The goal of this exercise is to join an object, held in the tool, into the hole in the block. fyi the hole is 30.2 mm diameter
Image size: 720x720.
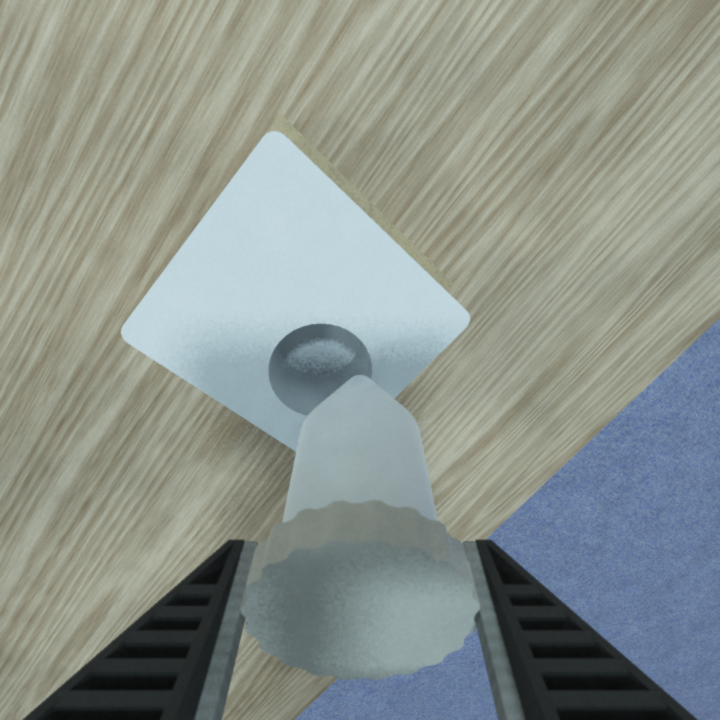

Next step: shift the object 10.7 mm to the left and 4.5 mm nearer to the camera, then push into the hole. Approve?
No. Swing the object's rear end 7° to the right and 4° nearer to the camera, pivoting on its tip. Then make that move, and guide it straight in.
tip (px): (360, 385)
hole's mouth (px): (321, 372)
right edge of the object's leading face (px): (372, 384)
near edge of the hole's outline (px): (312, 324)
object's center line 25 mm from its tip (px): (360, 441)
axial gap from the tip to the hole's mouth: 3.0 mm
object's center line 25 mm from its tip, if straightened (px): (371, 433)
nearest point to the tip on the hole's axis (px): (321, 377)
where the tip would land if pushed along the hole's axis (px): (359, 380)
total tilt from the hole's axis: 8°
